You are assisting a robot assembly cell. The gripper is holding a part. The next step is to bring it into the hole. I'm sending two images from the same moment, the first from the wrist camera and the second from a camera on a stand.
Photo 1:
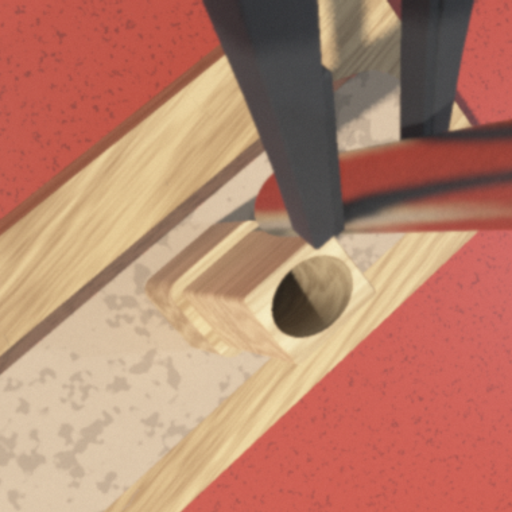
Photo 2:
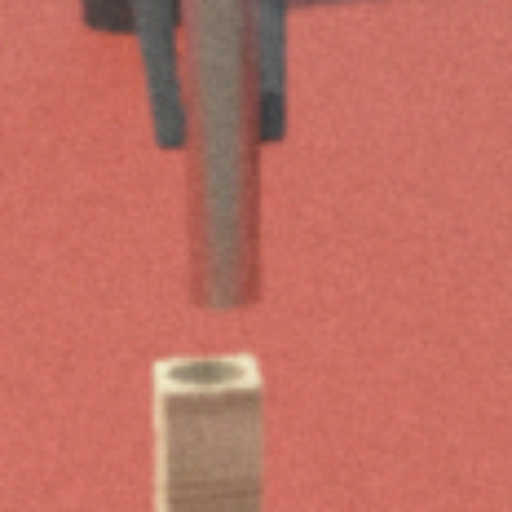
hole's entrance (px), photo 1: [312, 296]
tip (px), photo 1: [293, 197]
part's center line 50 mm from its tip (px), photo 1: [443, 181]
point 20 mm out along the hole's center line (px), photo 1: [361, 301]
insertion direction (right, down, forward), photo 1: [-0.49, -0.13, 0.86]
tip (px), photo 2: [224, 300]
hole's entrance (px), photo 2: [207, 372]
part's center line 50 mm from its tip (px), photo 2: [220, 45]
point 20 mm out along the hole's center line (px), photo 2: [205, 271]
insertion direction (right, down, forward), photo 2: [0.03, 0.93, 0.37]
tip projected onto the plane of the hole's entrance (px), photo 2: [225, 338]
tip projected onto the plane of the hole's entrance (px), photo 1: [276, 199]
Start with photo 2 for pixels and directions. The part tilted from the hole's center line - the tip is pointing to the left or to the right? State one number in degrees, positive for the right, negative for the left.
0
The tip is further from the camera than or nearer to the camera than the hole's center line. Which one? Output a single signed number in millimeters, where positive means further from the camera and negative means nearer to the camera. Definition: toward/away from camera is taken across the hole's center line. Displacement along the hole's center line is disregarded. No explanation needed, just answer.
15.9
